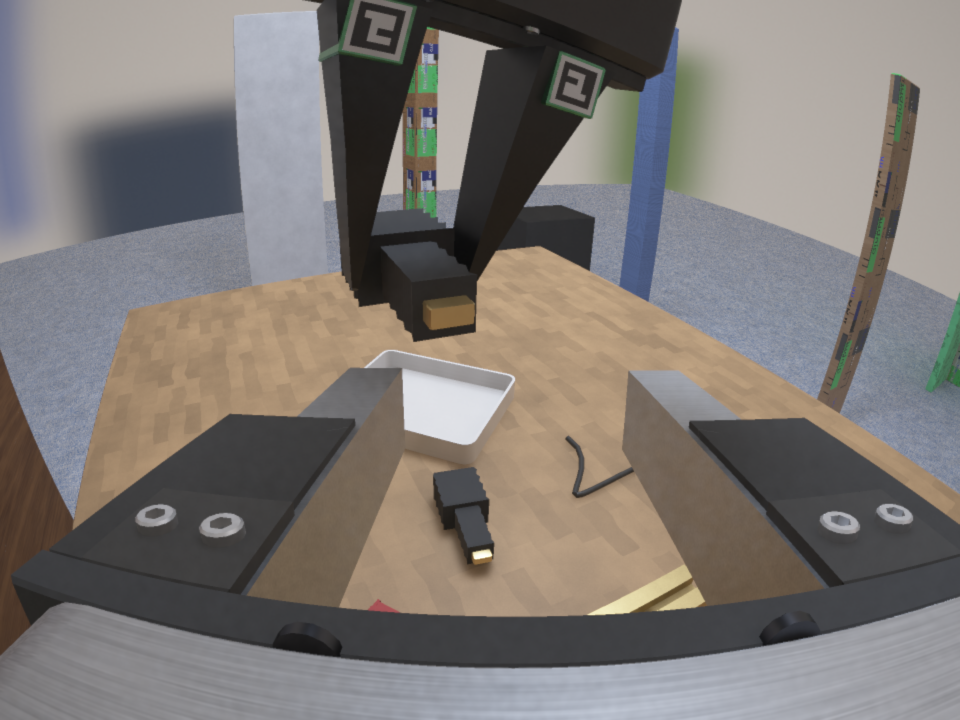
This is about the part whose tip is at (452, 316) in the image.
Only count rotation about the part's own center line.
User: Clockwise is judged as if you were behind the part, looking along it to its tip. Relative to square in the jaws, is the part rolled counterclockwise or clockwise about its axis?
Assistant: clockwise
